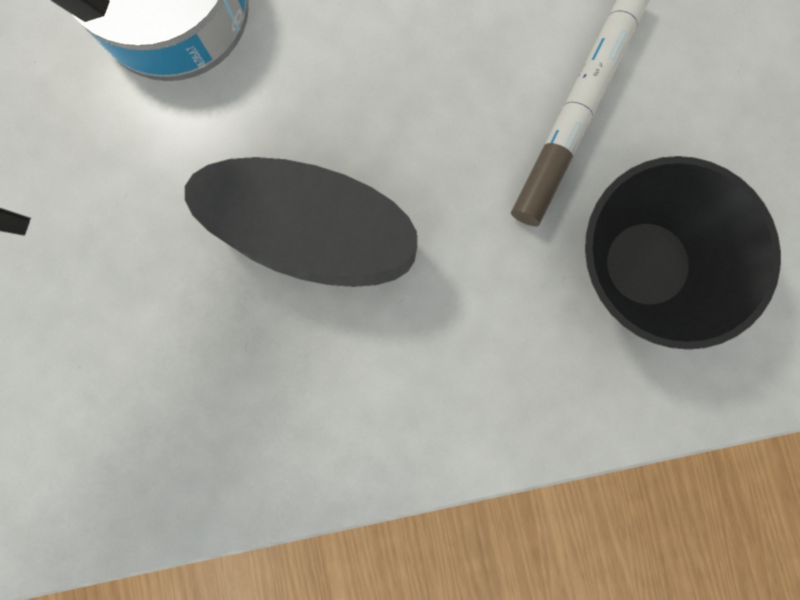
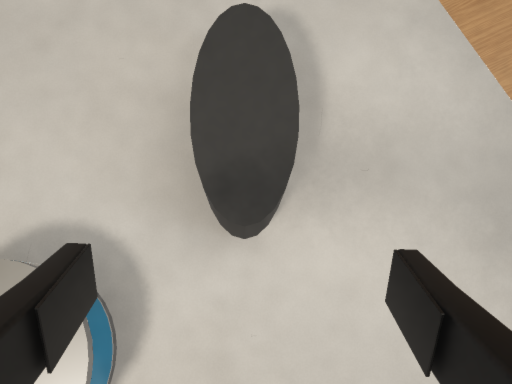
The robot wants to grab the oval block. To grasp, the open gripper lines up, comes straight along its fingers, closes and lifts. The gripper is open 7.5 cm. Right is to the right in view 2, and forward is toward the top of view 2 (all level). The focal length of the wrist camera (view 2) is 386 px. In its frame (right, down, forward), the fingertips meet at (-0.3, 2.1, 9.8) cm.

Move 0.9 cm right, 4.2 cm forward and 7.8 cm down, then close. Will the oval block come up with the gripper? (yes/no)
yes
